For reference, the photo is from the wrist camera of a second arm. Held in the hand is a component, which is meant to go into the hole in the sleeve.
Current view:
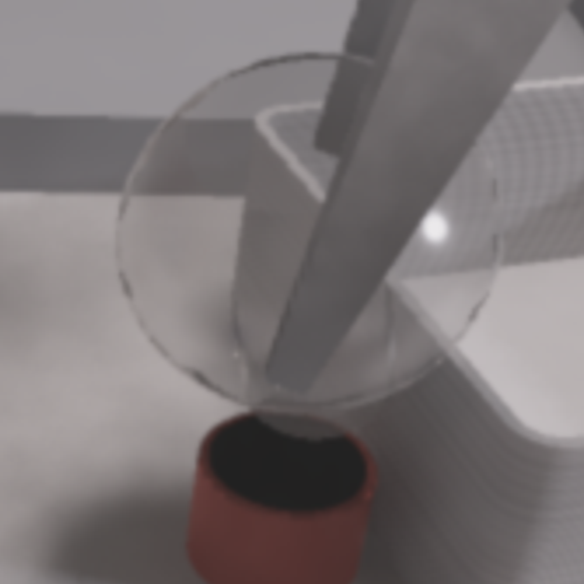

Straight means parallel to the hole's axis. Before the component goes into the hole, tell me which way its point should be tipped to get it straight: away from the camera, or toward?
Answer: Toward
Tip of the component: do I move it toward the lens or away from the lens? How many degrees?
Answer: Toward the lens, 18.8°
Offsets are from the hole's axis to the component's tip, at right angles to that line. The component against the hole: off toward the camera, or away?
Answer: away
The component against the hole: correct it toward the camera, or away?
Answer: toward the camera
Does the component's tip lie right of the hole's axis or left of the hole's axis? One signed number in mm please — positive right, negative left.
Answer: 3
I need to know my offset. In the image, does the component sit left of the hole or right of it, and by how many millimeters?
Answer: Right of it, 3 mm
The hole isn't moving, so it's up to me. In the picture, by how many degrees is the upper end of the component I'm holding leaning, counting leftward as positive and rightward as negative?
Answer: 9.3°
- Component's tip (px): (318, 380)
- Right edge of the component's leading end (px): (391, 384)
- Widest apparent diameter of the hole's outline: 162 px
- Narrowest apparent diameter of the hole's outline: 96 px
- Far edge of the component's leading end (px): (323, 324)
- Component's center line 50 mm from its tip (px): (300, 164)
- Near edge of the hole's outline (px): (278, 510)
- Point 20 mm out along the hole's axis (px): (304, 364)
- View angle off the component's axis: 38.3°
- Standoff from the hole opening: 13 mm
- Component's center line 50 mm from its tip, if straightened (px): (368, 104)
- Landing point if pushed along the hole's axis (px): (307, 439)
